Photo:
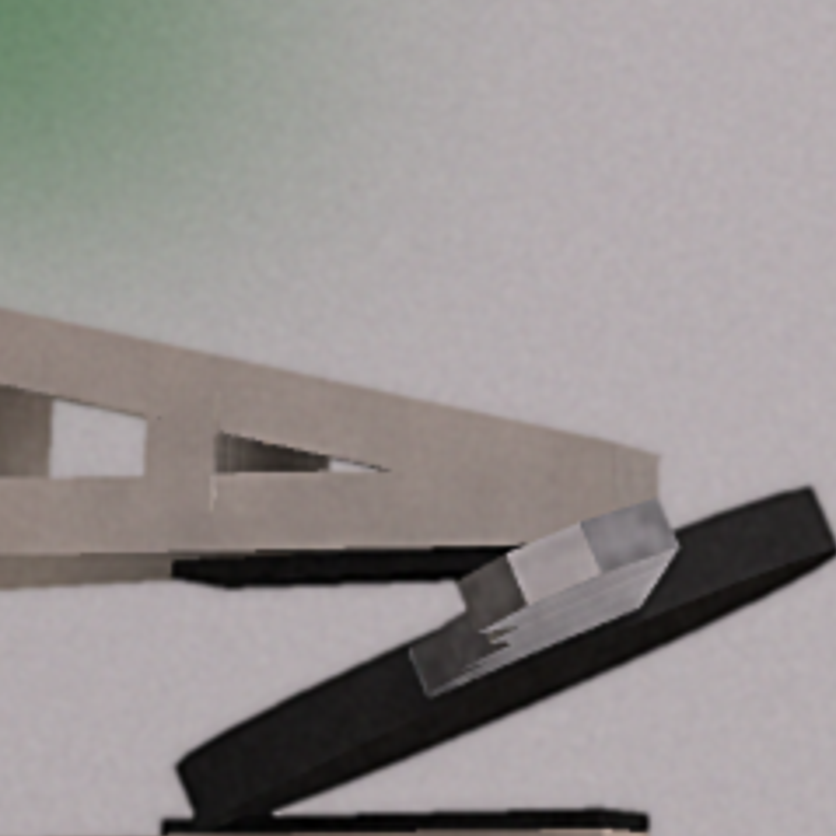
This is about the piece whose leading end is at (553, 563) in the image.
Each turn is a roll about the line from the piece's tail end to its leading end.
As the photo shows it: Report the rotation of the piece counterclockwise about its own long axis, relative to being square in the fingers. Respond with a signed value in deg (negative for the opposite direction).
24.2
